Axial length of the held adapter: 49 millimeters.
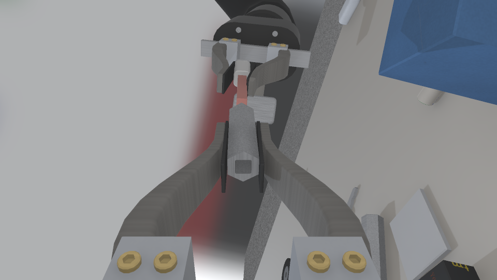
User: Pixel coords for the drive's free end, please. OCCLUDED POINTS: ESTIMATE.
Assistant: x=241, y=103
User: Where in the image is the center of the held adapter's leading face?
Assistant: x=241, y=114
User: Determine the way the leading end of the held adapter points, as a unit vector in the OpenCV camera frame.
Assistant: [-0.03, -0.50, 0.86]
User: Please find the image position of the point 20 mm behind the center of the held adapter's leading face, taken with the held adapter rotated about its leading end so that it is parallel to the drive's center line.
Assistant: x=241, y=131
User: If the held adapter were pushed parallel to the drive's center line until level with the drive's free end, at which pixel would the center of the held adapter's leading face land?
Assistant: x=241, y=102
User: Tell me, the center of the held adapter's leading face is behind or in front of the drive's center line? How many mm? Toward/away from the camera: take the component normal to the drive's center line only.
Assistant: in front, 1 mm
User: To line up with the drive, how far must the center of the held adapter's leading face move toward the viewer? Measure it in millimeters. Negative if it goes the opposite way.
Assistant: -1
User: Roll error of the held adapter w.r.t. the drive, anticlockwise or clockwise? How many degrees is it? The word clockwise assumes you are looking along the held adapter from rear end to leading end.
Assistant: anticlockwise, 3.7°
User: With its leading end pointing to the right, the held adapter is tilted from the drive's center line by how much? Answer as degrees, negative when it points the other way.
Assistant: -1.1
